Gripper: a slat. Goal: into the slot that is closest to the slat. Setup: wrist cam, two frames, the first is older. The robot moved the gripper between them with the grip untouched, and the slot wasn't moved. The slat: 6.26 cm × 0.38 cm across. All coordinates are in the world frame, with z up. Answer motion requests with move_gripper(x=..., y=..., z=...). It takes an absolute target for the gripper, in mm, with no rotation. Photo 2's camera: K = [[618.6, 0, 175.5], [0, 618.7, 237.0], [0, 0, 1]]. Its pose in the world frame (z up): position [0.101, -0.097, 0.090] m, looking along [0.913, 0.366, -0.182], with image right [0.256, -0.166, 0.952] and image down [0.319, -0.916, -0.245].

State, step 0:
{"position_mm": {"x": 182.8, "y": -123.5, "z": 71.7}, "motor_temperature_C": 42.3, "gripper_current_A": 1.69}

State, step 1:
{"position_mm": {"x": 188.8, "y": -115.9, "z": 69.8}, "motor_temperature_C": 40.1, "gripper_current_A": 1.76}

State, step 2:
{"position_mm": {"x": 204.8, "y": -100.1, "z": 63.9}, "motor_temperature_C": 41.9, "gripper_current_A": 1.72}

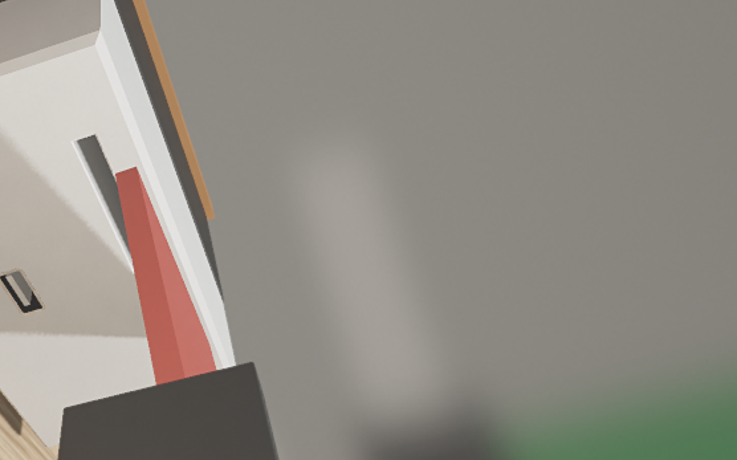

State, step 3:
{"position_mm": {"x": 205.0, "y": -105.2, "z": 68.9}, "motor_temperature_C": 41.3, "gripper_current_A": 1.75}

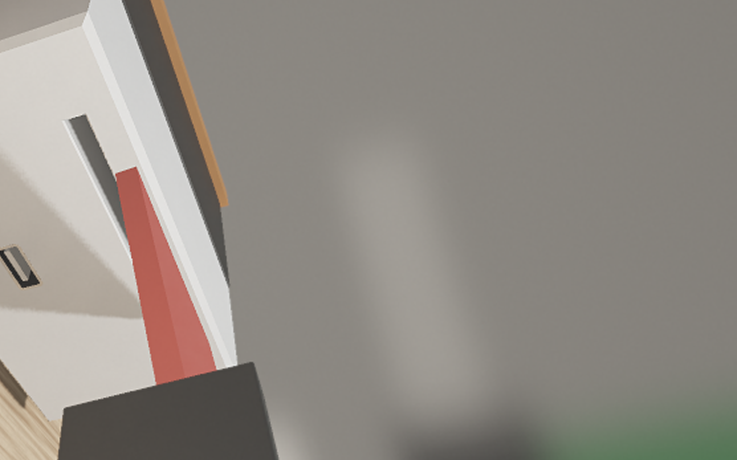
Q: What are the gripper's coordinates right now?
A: {"x": 205.0, "y": -105.2, "z": 68.9}
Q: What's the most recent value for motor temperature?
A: 41.3 C
